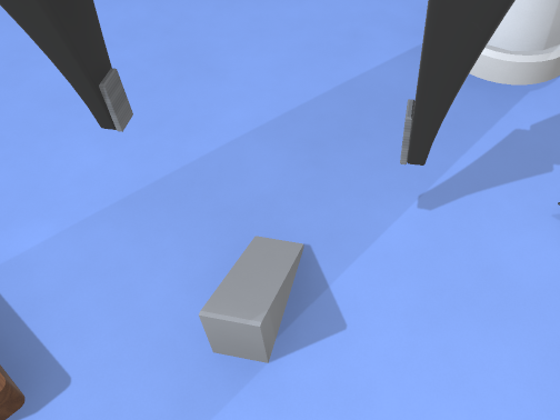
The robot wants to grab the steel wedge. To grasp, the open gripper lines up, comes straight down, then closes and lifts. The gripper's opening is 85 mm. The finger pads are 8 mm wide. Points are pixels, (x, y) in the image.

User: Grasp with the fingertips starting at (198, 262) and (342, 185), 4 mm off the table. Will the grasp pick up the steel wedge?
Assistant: No.
